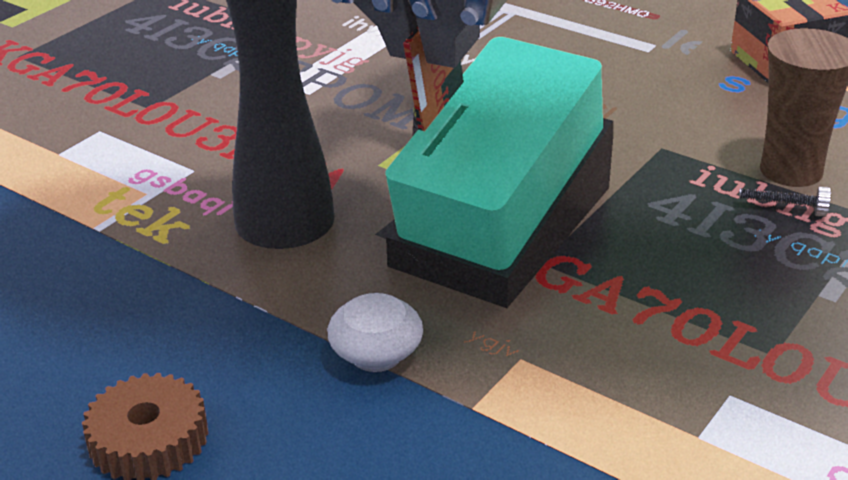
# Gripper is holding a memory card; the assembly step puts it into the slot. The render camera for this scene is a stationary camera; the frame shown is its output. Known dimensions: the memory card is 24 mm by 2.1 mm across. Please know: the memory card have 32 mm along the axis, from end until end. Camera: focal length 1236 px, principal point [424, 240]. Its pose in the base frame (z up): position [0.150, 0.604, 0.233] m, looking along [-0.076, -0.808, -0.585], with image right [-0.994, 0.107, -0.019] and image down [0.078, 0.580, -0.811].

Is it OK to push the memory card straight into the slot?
Yes. It's lined up and straight, so push it straight in.

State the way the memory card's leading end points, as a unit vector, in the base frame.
[-0.13, -0.17, -0.98]

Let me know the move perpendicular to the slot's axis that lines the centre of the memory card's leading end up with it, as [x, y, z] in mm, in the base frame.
[0.0, 0.2, 0.0]

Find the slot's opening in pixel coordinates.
[445, 129]

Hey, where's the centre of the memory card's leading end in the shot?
[441, 106]

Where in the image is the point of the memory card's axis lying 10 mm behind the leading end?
[437, 79]

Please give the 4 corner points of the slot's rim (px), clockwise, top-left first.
[461, 103], [468, 105], [428, 155], [421, 153]

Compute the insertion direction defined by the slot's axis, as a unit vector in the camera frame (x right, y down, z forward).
[0.13, 0.69, 0.72]

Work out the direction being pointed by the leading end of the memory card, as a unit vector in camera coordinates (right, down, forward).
[0.13, 0.69, 0.72]

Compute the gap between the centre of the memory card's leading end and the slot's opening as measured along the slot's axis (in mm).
9.0

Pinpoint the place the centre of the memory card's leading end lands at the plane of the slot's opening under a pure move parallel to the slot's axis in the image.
[445, 128]
